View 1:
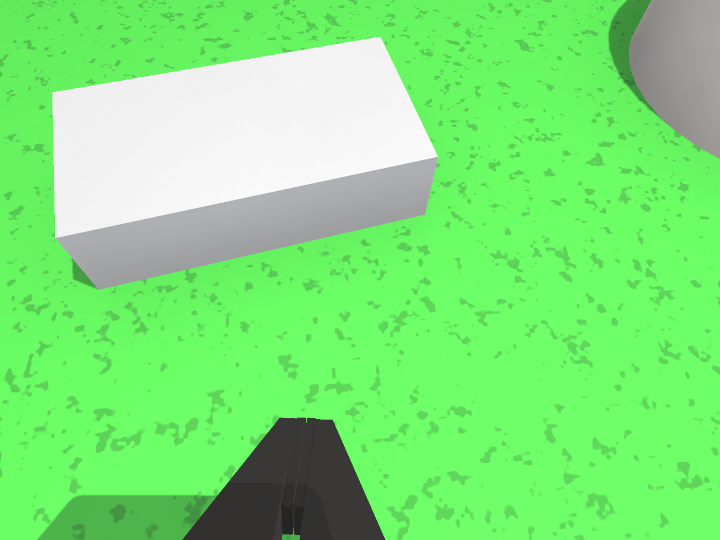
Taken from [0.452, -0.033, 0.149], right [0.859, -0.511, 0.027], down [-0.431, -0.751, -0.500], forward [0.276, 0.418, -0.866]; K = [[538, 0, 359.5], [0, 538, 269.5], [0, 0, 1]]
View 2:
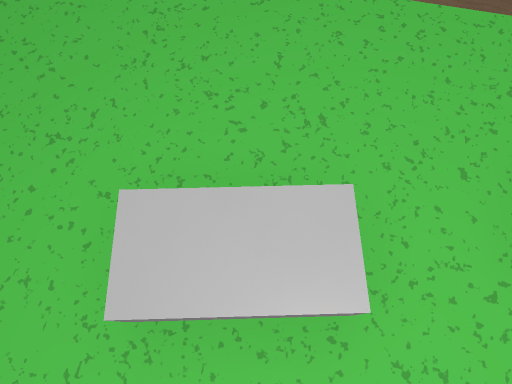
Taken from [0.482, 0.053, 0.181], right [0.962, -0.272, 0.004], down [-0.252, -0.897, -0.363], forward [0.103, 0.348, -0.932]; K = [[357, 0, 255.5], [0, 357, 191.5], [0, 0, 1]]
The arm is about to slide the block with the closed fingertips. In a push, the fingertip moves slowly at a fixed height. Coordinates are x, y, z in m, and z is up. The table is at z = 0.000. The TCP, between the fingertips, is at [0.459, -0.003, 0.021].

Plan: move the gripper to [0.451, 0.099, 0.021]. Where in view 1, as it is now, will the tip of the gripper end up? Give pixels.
[127, 155]

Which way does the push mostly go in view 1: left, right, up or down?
up

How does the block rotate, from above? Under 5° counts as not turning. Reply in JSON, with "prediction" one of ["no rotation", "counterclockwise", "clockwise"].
{"prediction": "clockwise"}
